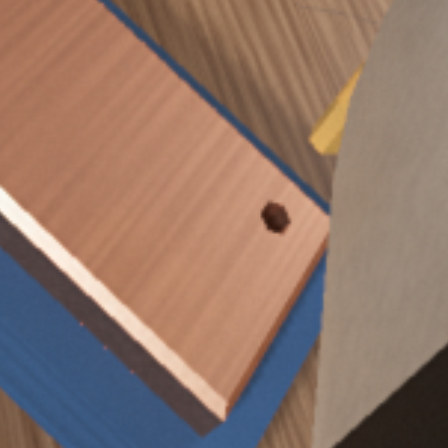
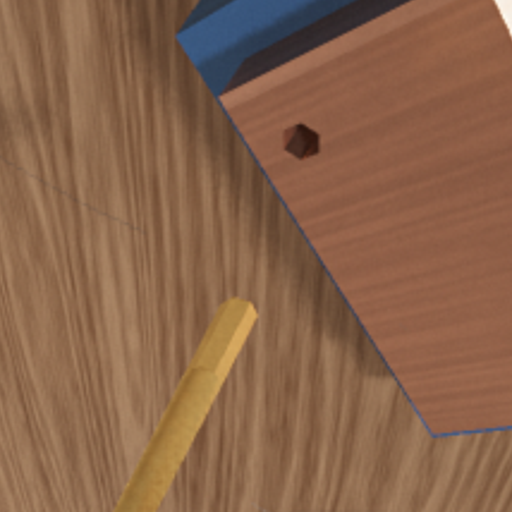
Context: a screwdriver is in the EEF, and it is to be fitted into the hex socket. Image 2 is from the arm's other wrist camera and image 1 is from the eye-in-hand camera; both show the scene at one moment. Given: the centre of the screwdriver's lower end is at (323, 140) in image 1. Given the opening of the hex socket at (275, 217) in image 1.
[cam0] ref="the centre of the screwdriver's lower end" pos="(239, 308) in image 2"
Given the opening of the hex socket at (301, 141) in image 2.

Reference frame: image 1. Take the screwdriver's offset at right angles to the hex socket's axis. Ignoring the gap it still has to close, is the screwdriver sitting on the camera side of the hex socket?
Yes
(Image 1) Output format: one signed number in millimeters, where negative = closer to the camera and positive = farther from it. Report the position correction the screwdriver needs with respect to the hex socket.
4
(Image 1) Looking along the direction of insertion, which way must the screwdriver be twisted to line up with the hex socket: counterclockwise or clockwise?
clockwise
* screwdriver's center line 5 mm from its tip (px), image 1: (339, 121)
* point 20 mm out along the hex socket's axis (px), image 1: (349, 153)
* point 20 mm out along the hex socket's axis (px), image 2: (210, 275)
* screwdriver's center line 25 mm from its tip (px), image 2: (146, 488)
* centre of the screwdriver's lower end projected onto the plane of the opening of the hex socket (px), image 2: (340, 160)
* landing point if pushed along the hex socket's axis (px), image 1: (243, 213)
